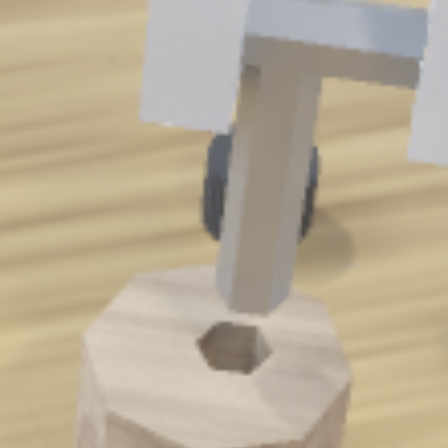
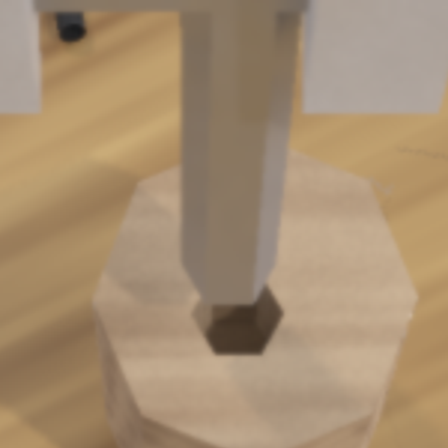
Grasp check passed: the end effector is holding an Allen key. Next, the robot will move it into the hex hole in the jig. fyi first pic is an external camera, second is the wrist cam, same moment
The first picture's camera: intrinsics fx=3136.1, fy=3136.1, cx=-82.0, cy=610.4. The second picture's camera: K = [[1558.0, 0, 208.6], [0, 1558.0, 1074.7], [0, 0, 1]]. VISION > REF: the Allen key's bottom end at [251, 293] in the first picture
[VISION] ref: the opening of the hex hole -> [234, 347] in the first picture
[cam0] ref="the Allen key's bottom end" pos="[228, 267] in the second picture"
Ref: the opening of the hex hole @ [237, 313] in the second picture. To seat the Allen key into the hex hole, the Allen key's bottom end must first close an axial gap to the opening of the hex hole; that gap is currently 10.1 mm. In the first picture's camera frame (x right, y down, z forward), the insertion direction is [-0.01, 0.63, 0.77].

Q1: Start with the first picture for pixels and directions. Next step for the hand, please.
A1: Tilt the Allen key's rear end 3° away from the camera, pivoting on its leading end. Move the Allen key 1.3 mm left. Then slide it straight in.
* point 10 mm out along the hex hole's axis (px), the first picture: [241, 292]
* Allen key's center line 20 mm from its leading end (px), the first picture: [267, 182]
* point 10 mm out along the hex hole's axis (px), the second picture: [241, 268]
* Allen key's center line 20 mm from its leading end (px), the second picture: [234, 145]
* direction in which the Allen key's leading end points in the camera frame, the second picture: [-0.01, 0.03, 1.00]
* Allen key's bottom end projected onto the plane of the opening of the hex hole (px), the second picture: [225, 314]
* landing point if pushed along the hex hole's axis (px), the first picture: [244, 348]
